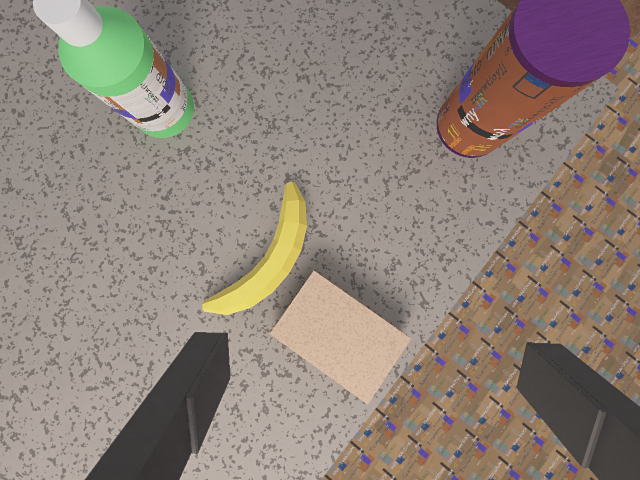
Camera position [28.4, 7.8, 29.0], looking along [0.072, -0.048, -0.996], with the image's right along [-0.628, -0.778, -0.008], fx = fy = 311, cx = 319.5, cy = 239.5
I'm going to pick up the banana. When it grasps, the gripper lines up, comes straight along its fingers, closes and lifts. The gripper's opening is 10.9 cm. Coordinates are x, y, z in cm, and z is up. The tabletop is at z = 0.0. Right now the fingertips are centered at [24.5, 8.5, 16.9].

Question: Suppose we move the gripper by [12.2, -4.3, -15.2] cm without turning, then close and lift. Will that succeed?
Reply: No

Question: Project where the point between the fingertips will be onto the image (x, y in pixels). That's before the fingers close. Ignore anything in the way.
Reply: [295, 169]

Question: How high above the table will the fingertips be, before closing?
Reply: 1.7 cm
